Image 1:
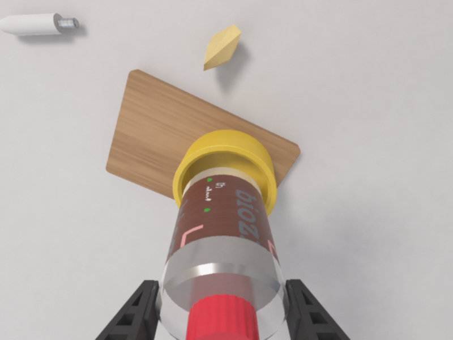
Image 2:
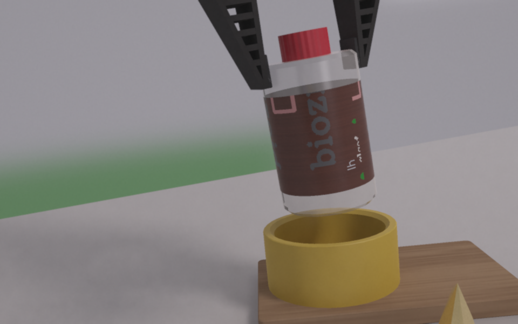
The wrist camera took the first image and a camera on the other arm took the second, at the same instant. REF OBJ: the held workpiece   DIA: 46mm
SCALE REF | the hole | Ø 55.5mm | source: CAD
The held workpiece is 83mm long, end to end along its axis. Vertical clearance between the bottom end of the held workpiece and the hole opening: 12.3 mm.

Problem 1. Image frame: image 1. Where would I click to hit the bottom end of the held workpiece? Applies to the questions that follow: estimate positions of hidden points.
(222, 200)
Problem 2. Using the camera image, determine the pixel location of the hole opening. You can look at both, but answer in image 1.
(223, 194)
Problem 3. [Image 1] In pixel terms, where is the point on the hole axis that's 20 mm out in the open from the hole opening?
(220, 213)
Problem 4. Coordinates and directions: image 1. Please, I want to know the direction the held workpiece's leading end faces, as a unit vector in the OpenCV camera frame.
[-0.01, -0.46, 0.89]
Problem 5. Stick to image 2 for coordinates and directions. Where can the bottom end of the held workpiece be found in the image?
(330, 202)
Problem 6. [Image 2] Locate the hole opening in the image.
(328, 224)
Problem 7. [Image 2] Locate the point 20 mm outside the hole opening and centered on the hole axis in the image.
(325, 185)
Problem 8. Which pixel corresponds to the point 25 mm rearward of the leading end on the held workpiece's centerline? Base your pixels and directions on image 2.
(322, 152)
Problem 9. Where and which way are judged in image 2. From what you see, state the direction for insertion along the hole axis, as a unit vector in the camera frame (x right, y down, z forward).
[0.10, 0.98, 0.16]
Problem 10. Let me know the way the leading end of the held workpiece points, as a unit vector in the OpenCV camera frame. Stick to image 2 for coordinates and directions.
[0.18, 0.96, 0.20]
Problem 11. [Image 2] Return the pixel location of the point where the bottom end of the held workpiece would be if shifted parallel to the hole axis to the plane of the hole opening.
(331, 226)
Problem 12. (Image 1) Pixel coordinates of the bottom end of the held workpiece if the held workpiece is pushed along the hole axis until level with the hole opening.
(224, 190)
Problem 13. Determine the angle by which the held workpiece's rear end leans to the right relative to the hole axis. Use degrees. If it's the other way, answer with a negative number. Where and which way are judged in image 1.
5
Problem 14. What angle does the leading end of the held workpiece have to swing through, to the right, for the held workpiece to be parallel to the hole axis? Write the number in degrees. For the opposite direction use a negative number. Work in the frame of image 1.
5
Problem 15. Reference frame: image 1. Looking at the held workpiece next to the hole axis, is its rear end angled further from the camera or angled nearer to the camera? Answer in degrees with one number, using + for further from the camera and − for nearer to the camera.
-1
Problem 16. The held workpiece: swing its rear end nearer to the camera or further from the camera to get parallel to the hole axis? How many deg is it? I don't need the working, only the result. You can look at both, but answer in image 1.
further, 1 deg
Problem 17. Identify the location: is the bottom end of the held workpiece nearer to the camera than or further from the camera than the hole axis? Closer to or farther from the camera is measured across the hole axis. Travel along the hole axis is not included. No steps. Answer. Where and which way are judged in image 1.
nearer
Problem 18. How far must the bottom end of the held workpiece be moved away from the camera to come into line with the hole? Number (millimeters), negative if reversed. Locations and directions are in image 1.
3.1
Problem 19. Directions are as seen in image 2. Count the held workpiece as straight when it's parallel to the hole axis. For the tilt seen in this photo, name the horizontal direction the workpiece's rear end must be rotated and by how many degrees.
Right, 5°
